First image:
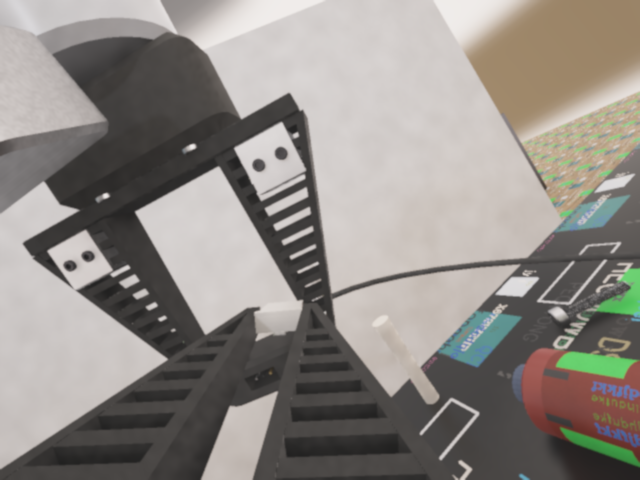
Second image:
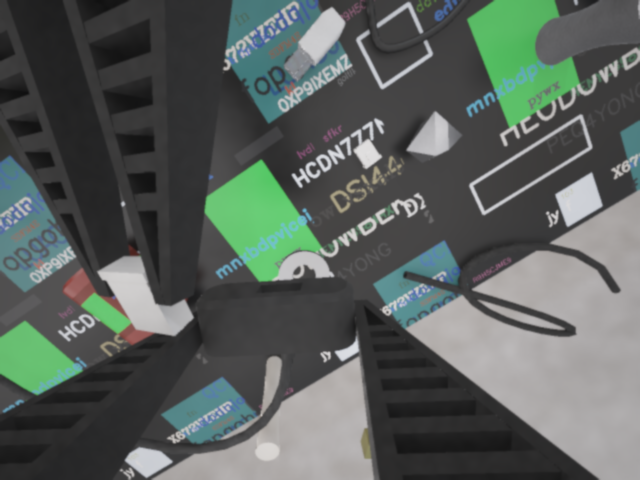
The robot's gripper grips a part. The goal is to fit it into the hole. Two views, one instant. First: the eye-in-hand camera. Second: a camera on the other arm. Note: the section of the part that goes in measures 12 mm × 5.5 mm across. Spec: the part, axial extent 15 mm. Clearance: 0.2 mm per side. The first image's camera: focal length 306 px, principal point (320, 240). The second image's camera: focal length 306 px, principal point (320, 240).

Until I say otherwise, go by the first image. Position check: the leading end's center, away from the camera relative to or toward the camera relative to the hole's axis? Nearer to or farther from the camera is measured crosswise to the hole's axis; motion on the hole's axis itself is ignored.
Toward
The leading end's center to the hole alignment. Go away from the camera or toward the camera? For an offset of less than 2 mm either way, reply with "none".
Away
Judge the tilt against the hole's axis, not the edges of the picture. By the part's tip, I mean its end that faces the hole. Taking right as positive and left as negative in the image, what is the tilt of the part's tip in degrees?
3.9°
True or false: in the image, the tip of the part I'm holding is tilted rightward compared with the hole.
True
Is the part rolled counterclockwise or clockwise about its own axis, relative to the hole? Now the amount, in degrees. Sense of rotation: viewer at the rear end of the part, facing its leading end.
Clockwise, 21.1 deg
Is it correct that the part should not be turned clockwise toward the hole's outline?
Yes
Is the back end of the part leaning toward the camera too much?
Yes
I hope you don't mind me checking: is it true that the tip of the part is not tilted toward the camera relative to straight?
Yes
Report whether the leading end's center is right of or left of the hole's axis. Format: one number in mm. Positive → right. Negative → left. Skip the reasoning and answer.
0
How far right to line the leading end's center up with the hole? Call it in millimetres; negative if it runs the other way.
0
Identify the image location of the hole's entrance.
(262, 378)
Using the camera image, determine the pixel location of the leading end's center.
(286, 309)
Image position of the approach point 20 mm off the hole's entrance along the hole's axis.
(247, 423)
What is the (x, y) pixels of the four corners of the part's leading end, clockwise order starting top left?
(268, 303), (303, 300), (304, 316), (269, 319)
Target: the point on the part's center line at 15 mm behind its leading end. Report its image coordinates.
(278, 321)
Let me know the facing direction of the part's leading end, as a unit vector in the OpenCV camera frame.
[0.04, 0.01, 1.00]
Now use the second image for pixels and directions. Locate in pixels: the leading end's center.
(165, 324)
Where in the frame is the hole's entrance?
(279, 287)
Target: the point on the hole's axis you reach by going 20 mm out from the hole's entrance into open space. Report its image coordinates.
(271, 217)
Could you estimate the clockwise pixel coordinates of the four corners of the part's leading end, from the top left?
(136, 330), (156, 313), (194, 318), (175, 336)
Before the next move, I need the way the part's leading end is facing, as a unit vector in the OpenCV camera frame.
[0.21, 0.88, 0.42]
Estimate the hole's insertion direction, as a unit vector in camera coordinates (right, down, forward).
[0.09, 0.97, 0.23]
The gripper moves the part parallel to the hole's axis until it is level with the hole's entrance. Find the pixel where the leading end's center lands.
(166, 330)
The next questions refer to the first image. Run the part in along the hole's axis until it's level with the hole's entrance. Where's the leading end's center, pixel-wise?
(286, 307)
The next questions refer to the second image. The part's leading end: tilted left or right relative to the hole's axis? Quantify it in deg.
Right, 10.8 deg
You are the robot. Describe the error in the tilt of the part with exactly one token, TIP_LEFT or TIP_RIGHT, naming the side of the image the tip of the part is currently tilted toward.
TIP_RIGHT
